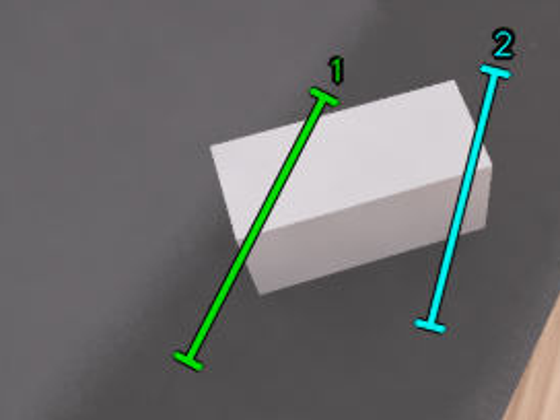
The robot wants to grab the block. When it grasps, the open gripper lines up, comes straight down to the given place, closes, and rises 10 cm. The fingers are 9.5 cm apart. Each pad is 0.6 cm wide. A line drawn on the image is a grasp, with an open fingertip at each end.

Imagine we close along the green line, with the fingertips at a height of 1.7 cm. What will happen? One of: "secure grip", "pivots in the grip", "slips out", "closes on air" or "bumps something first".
slips out
